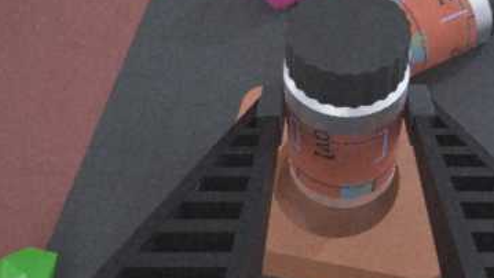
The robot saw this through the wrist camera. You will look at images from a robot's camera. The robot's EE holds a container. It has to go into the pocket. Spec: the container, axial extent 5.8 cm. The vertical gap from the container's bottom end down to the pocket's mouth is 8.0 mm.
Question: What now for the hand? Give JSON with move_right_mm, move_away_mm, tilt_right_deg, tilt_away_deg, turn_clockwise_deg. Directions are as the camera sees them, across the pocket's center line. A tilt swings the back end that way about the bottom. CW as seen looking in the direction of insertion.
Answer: {"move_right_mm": -2.0, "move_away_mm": 0.0, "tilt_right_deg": 0, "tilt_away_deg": -5, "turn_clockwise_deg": 0}
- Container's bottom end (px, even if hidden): (342, 163)
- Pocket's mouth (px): (335, 175)
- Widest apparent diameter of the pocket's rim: 128 px
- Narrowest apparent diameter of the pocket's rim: 116 px
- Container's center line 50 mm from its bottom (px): (346, 51)
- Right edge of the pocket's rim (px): (399, 177)
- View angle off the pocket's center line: 28°
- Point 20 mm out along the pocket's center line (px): (336, 143)
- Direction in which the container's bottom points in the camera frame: [-0.01, 0.71, 0.71]
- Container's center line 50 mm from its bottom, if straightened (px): (345, 64)
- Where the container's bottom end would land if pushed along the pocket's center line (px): (341, 176)
